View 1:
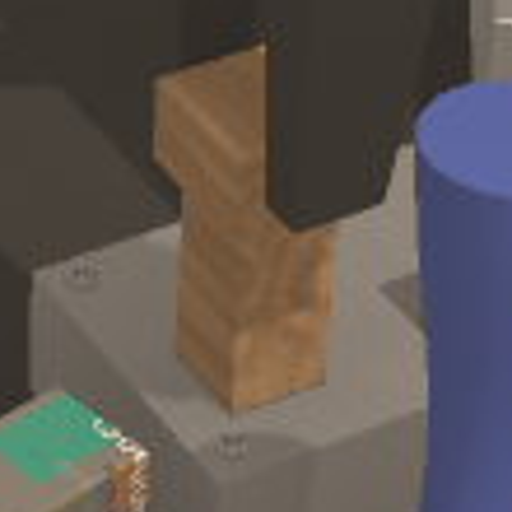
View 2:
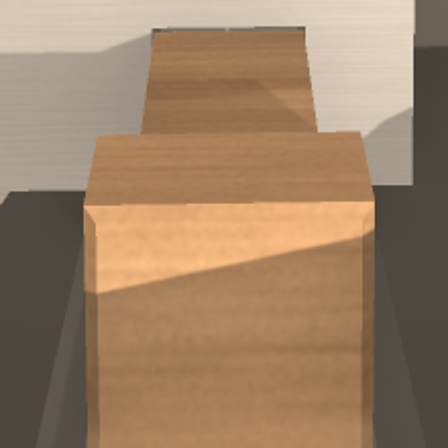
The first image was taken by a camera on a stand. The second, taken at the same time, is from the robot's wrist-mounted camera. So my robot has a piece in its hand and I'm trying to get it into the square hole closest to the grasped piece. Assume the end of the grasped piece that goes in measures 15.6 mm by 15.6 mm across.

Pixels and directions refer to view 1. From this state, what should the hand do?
It's lined up and straight, so push it straight in.

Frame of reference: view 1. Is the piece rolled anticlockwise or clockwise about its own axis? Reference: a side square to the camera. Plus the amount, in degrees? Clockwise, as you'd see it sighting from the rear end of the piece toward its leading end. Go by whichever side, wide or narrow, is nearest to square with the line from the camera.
anticlockwise, 34°
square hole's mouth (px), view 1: (250, 367)
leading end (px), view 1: (249, 366)
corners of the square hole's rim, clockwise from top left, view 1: (173, 352), (267, 318), (327, 381), (231, 417)
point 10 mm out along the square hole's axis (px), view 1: (253, 313)
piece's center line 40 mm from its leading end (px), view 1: (264, 142)
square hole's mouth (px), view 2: (229, 100)
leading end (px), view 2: (229, 102)
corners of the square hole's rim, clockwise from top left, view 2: (151, 28), (305, 26), (305, 172), (153, 174)
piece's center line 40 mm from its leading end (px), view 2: (230, 292)
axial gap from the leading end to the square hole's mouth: 0.2 mm
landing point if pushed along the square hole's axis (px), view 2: (229, 102)
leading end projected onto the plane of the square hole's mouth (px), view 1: (249, 367)

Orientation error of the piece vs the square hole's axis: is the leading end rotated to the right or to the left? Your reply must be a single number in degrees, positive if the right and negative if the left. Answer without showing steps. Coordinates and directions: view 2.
0
